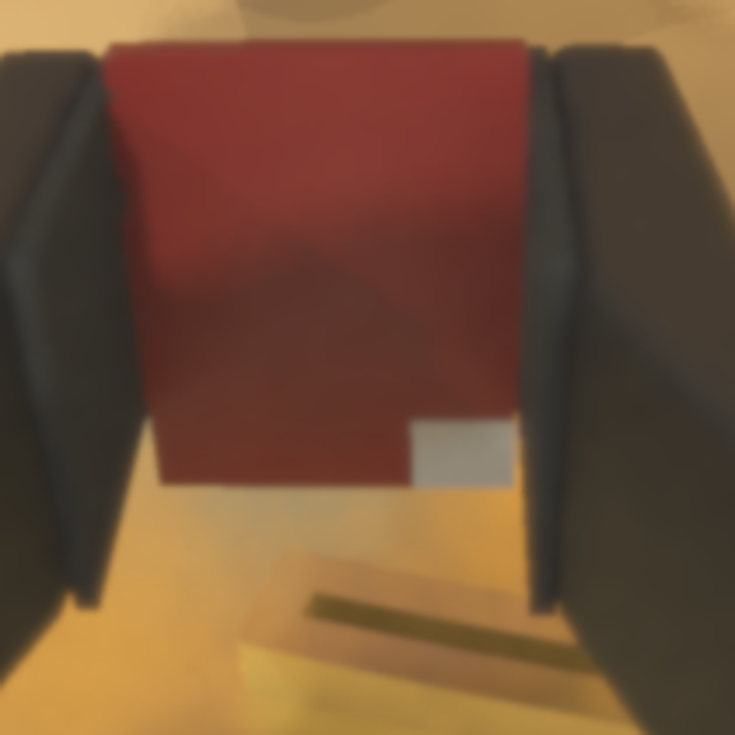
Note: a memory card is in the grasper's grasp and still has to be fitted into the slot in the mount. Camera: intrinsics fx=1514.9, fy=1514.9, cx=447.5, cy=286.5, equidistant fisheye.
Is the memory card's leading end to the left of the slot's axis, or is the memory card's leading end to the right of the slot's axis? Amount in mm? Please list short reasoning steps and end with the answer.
Leading end at (336, 480), slot at (471, 638)
Gap along the axis ≈ 10.9 mm
Pushed straight in, it lands at (345, 590)
Its miss has a component of 123.9 px left
Scale that way ≈ 14.04 px/mm
Offset = 123.9 / 14.04 = 8.8 mm
=> left, 8.8 mm
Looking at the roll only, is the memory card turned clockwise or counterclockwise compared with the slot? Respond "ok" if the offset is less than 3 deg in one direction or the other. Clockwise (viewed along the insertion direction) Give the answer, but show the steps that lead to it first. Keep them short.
Across its leading end, its midline runs from (161, 478) to (513, 480)
Matched to the slot, that would run from (175, 447) to (508, 513)
So it's rolled about 16° counterclockwise
=> counterclockwise
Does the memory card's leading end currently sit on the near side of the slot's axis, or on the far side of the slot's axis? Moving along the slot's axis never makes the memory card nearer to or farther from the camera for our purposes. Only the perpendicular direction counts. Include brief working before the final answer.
Leading end at (336, 480), slot at (471, 638)
Gap along the axis ≈ 10.9 mm
Pushed straight in, it lands at (345, 590)
Its miss has a component of 52.4 px to the far side
Scale that way ≈ 10.28 px/mm
Offset = 52.4 / 10.28 = 5.1 mm
=> far side
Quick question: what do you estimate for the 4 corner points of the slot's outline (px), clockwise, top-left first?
(313, 591), (646, 657), (639, 684), (301, 616)
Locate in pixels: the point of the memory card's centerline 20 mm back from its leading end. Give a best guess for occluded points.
(322, 227)
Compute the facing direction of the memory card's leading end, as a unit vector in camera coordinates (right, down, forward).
[0.00, 0.83, 0.55]
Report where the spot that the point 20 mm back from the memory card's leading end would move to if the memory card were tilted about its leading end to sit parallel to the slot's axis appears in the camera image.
(317, 232)
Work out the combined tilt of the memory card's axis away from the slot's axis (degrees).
2 deg
